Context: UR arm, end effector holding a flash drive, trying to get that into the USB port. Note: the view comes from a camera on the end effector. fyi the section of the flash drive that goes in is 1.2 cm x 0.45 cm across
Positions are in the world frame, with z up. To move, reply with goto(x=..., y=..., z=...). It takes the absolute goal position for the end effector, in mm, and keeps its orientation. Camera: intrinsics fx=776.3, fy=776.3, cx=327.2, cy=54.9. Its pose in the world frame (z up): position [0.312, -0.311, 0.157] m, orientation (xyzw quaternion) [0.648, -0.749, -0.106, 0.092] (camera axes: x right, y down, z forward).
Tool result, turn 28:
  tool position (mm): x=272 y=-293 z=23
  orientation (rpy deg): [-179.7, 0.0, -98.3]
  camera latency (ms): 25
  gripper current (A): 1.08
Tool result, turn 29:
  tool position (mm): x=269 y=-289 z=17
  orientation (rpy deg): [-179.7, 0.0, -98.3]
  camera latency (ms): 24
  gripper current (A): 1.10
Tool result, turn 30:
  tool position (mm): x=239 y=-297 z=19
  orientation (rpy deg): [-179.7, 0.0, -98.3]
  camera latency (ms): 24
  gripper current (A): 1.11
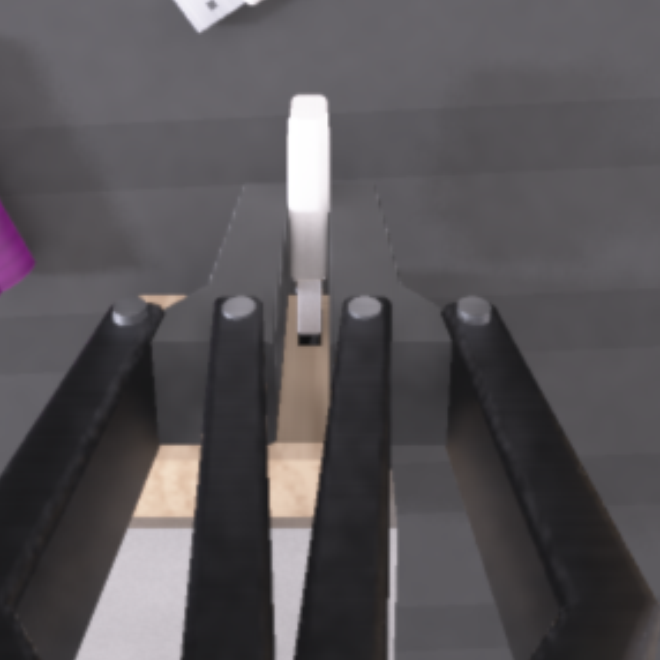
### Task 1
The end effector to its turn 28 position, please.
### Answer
goto(x=272, y=-293, z=23)
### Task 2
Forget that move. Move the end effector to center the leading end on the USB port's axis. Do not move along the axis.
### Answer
goto(x=239, y=-297, z=19)
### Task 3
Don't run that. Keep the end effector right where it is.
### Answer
goto(x=239, y=-297, z=19)
